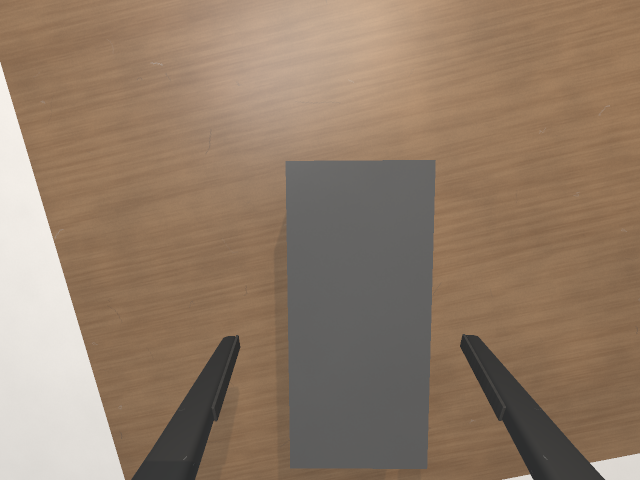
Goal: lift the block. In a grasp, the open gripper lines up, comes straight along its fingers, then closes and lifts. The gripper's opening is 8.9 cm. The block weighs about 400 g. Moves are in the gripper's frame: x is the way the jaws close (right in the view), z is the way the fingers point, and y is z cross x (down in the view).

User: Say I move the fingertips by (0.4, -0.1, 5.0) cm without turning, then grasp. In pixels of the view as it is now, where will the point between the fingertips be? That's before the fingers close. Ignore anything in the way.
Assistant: (350, 273)

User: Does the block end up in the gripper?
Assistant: Yes

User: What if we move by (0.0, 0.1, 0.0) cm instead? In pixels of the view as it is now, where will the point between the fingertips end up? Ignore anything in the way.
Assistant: (349, 342)

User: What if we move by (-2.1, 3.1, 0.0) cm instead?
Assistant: (301, 394)
